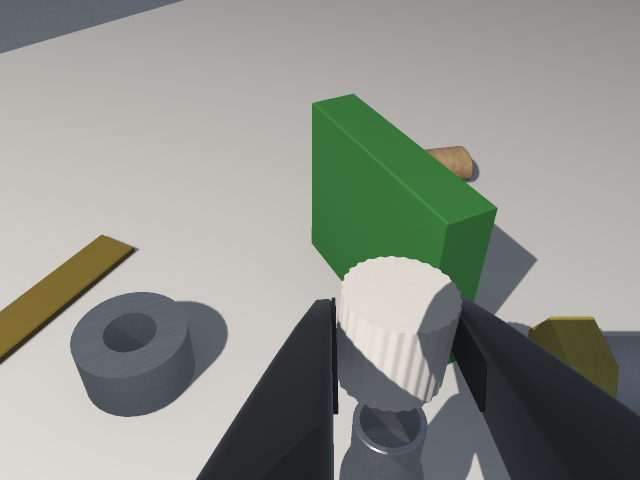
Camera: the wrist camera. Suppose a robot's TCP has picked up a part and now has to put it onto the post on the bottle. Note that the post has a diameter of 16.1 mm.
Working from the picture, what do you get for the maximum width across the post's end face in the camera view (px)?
76 px
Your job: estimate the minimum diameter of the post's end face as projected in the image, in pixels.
64 px
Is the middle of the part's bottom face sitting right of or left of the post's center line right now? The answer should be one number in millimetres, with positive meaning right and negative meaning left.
-1.9
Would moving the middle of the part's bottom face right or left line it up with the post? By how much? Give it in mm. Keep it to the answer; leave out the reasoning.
Right, 1.9 mm
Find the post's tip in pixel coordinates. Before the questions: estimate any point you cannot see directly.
(390, 420)
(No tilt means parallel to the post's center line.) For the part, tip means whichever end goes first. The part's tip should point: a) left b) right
b
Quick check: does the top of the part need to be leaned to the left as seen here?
Yes.
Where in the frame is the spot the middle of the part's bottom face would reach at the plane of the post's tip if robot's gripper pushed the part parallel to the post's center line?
(379, 432)
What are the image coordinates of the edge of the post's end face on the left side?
(353, 413)
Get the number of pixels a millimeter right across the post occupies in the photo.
4.7
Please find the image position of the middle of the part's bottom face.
(387, 368)
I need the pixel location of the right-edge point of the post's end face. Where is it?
(427, 427)
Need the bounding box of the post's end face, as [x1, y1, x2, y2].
[352, 389, 427, 454]
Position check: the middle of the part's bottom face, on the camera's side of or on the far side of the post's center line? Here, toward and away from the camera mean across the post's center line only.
Camera's side
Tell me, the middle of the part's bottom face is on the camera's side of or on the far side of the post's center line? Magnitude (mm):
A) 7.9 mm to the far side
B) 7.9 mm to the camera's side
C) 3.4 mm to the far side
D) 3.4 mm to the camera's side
D
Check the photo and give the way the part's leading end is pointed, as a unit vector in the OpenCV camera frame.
[-0.06, 0.82, 0.57]
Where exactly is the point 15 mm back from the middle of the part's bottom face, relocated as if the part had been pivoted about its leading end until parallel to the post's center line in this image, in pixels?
(395, 312)
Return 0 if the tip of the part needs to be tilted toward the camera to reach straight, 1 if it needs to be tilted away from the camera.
1
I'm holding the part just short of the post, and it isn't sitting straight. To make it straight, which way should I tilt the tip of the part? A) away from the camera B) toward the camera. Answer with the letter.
A
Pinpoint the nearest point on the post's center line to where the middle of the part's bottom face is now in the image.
(399, 355)
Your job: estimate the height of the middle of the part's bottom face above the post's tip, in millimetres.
21.5 mm
